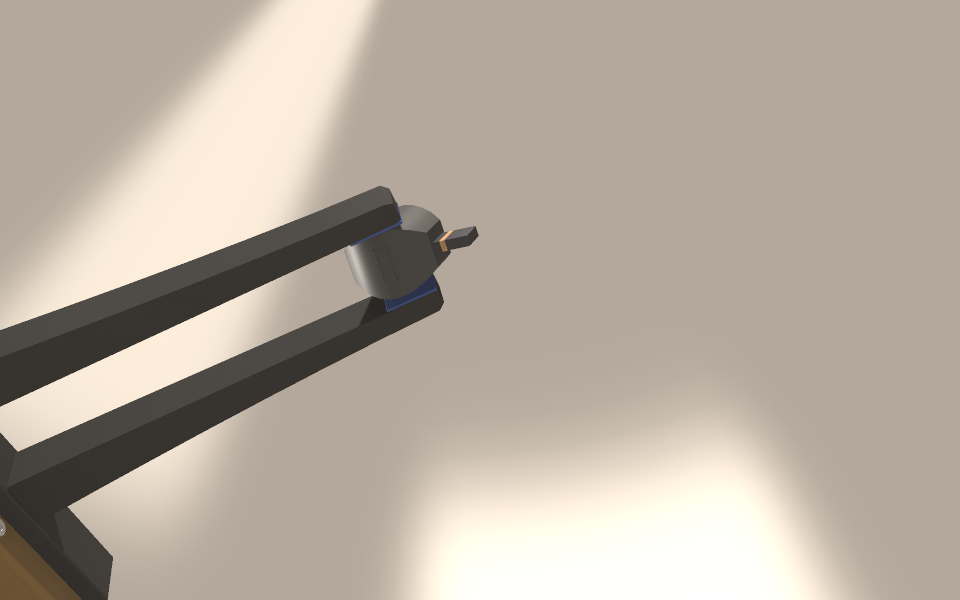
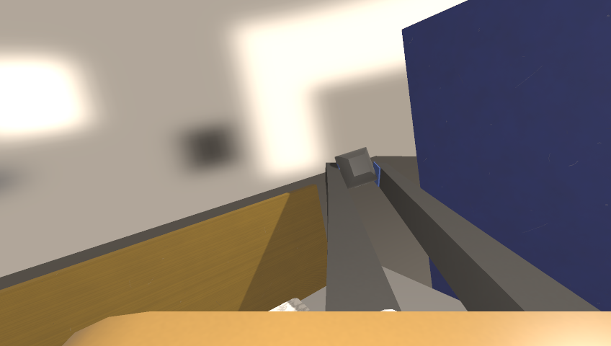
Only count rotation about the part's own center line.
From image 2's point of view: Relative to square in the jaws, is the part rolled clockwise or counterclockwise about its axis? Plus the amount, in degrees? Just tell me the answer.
counterclockwise, 18 degrees
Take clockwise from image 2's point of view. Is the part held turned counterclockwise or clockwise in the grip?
counterclockwise
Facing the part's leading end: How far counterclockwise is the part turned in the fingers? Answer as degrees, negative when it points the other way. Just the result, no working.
-18
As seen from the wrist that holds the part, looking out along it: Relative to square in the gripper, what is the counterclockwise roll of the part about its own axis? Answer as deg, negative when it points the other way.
18
